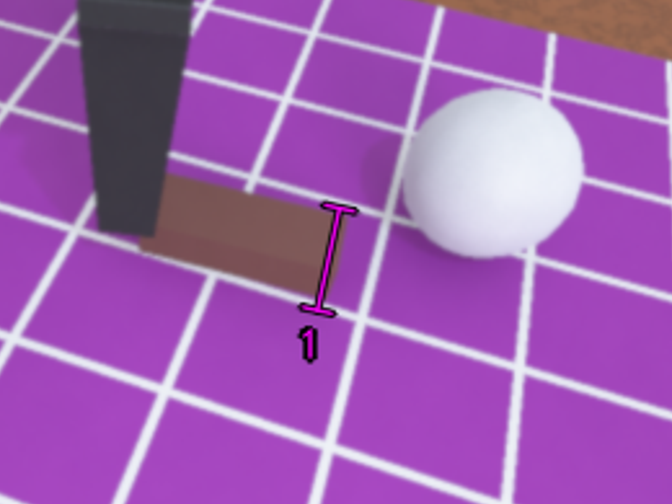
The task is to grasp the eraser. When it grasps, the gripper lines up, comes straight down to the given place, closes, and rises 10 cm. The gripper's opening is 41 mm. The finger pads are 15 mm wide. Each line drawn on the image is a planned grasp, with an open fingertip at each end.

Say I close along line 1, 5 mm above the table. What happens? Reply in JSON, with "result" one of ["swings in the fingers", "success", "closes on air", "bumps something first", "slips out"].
{"result": "success"}
